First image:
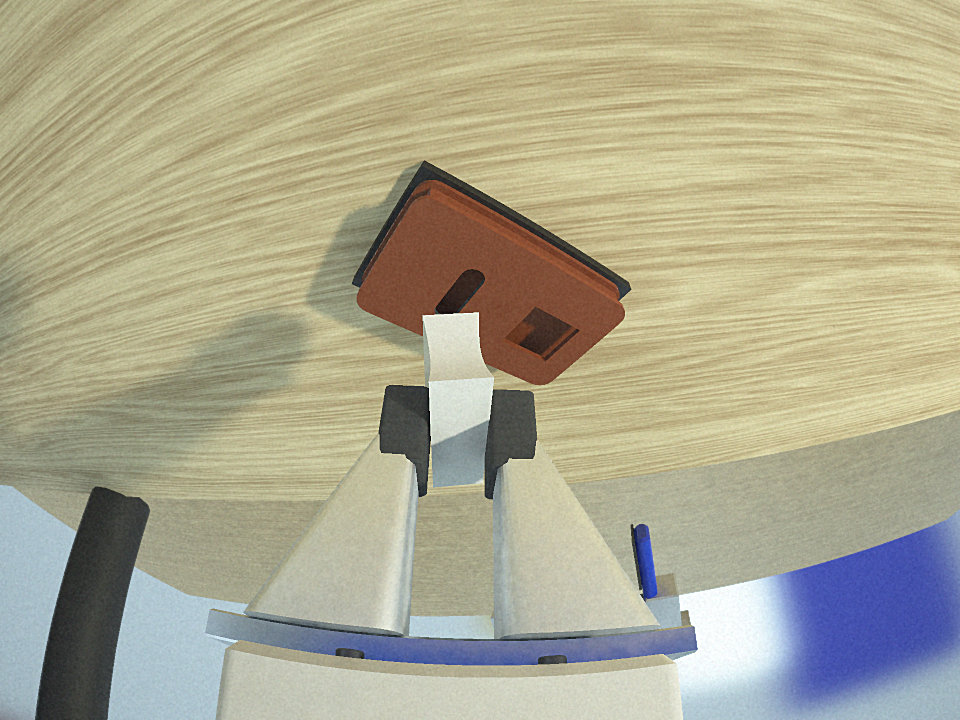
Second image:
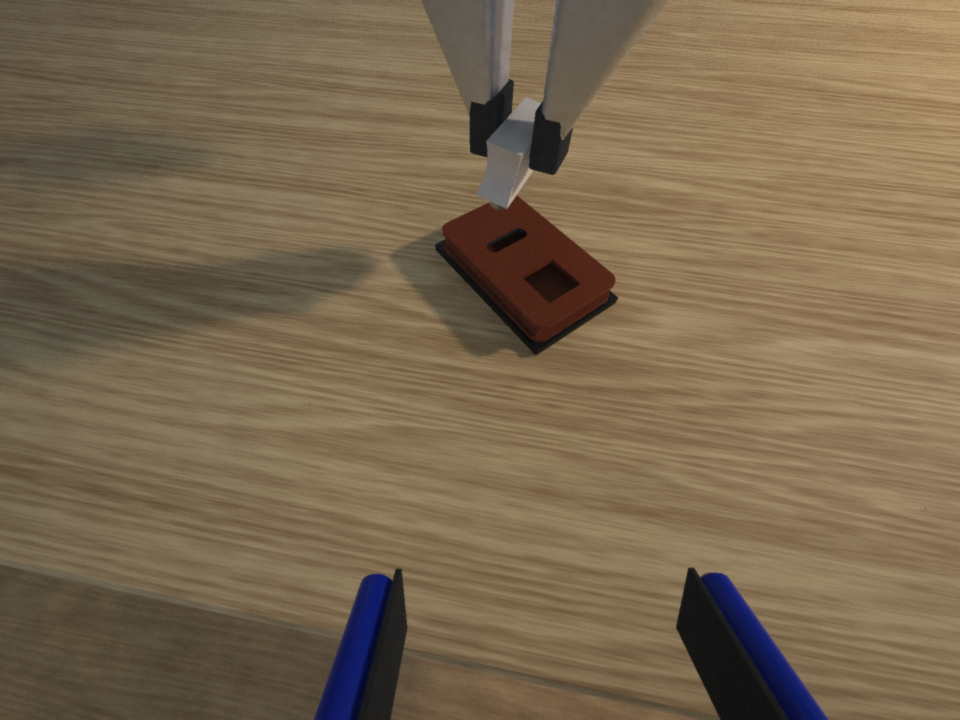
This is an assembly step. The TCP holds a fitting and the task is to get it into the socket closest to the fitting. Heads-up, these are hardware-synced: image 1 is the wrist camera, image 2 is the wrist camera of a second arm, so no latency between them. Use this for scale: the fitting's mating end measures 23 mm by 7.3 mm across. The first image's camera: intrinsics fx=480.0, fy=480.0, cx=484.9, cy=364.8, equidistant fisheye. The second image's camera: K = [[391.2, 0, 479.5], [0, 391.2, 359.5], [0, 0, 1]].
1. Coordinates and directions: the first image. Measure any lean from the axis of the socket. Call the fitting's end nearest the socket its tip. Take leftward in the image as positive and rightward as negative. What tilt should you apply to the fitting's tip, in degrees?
-8.3°
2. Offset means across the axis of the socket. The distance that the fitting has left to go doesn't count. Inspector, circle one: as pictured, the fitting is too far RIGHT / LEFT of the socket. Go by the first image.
Left
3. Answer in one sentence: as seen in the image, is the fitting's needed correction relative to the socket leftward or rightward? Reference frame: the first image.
Its needed correction is rightward.
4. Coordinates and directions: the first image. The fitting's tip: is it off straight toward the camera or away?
Away, by 4.9°.
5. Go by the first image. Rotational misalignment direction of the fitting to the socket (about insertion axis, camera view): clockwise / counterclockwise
counterclockwise
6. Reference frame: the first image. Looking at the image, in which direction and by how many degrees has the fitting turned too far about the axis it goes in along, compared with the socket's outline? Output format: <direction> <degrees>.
counterclockwise 29.5
